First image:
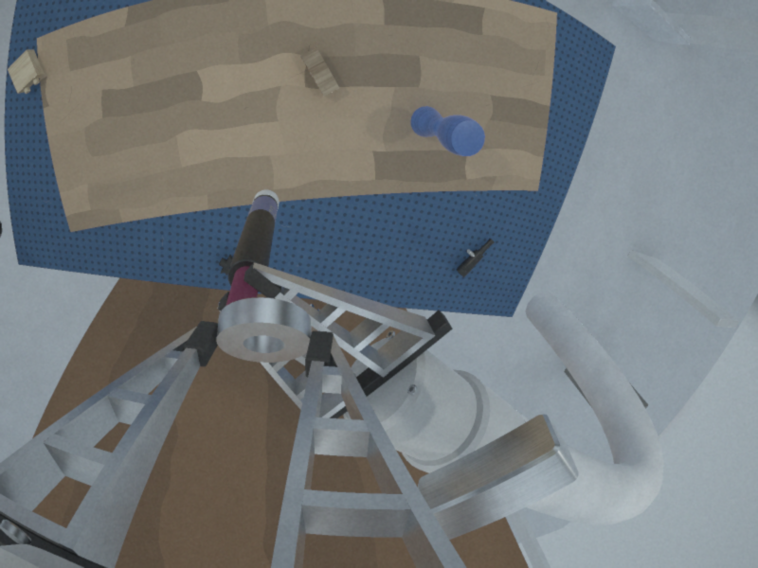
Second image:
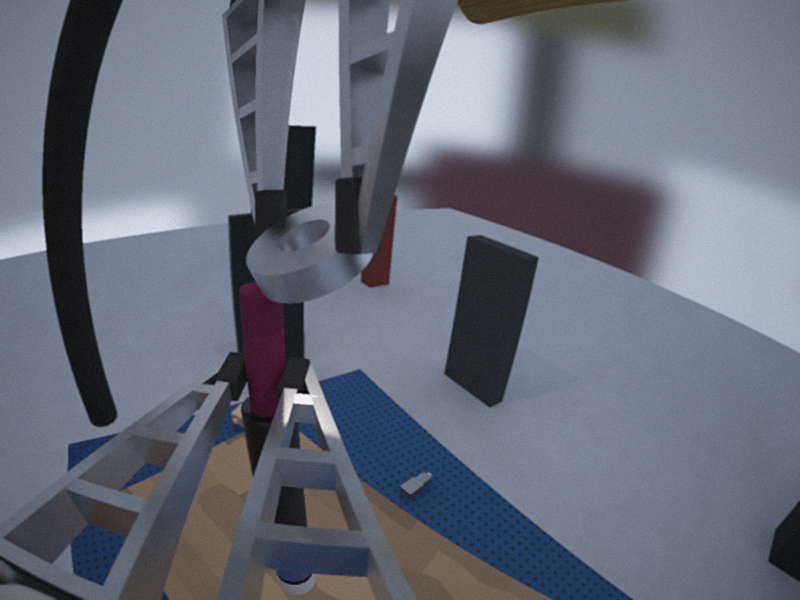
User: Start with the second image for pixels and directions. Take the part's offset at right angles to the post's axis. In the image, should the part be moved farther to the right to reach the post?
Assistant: No
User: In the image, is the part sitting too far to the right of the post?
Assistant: Yes
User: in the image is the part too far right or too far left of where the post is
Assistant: too far right
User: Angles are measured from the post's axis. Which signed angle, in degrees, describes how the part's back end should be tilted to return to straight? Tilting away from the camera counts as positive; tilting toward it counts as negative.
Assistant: +13°
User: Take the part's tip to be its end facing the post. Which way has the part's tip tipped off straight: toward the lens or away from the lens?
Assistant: Away from the lens, by 13°.
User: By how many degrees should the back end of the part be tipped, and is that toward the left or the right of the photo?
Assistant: 24°, toward the right.
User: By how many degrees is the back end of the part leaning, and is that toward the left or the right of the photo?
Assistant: 24°, toward the left.
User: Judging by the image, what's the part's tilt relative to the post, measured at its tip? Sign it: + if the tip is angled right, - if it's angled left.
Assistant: 24°
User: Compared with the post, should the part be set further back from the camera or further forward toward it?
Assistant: Further back
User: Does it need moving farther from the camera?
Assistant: Yes.
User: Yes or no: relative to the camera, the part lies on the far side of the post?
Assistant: No
